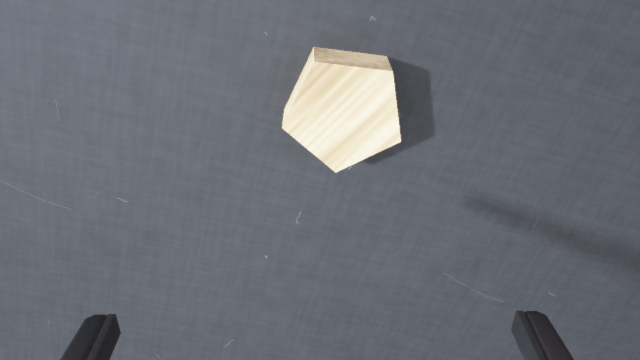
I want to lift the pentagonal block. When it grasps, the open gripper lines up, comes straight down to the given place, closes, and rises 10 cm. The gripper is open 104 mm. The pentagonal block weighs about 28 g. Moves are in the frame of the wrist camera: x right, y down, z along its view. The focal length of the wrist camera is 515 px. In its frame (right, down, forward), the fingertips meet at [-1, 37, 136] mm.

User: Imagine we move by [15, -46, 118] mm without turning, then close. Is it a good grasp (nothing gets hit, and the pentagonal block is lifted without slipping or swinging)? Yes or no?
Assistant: No

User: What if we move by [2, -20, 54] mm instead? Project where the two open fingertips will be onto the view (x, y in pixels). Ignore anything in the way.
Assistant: [182, 228] and [463, 226]

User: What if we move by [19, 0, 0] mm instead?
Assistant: [191, 322] and [584, 319]
